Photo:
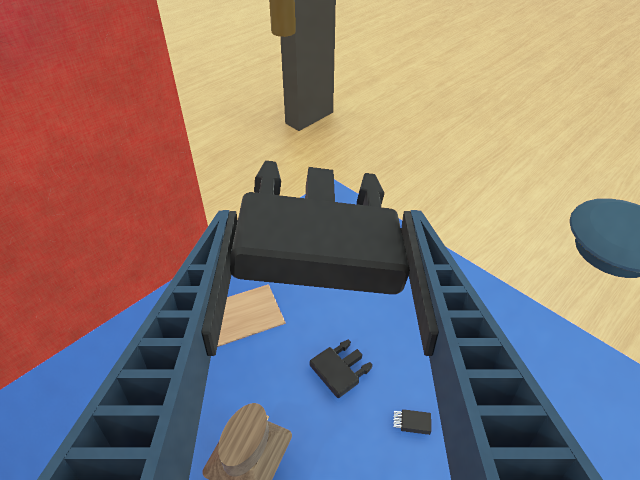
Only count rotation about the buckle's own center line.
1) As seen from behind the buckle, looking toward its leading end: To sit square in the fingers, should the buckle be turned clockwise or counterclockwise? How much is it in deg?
counterclockwise, 8.4 deg
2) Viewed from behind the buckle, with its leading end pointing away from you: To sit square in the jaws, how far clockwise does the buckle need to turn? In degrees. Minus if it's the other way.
-8.4
